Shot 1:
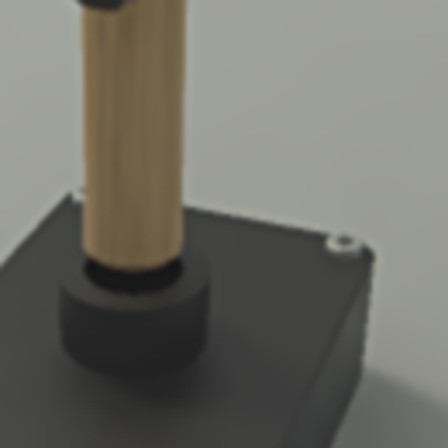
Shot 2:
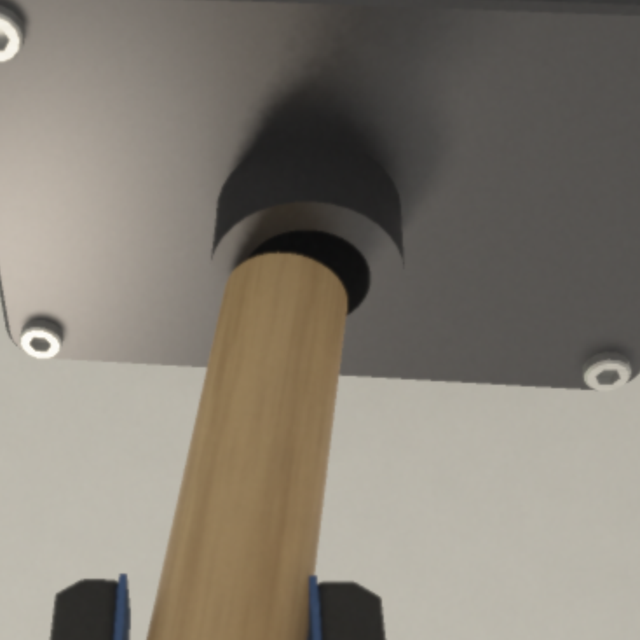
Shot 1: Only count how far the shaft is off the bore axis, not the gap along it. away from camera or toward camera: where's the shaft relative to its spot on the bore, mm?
away from camera, 2.4 mm
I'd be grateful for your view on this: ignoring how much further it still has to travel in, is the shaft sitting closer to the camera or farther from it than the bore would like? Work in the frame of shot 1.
farther
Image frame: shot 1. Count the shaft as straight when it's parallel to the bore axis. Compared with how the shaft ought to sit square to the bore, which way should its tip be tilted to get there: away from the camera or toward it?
Away from the camera
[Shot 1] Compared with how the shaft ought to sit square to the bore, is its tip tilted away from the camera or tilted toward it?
Toward it
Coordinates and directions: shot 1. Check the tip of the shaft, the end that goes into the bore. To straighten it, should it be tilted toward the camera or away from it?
Away from it
